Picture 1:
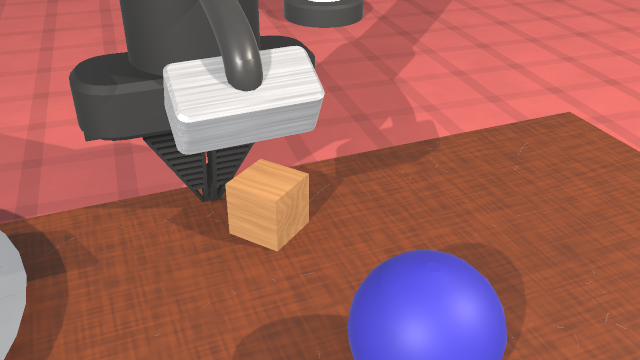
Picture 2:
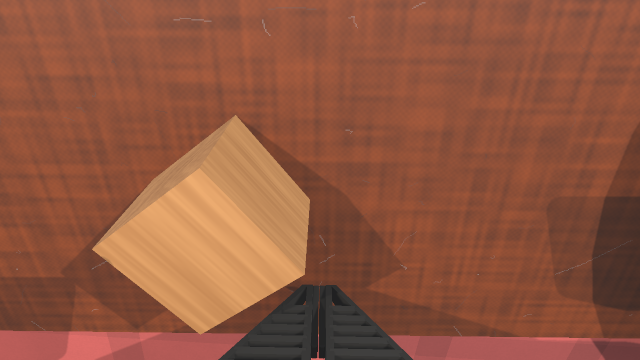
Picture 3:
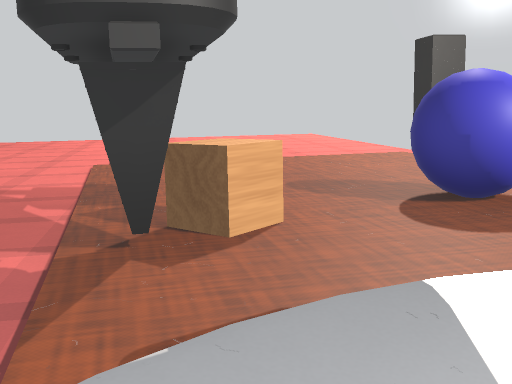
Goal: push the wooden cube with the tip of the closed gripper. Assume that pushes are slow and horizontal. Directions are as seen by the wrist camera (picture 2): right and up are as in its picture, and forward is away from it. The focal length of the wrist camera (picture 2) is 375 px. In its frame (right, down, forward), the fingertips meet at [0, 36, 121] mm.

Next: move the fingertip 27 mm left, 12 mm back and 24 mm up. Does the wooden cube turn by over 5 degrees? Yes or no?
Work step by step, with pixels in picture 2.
The push goes from [319, 290] to [225, 219].
In picture 2, it goes mostly left.
The center of mass is at [218, 220]. Projected to the push's height, it's at [228, 199].
The push's line passes below the center of mass.
Pushing left, below the center of mass, turns it clockwise.
Answer: Yes
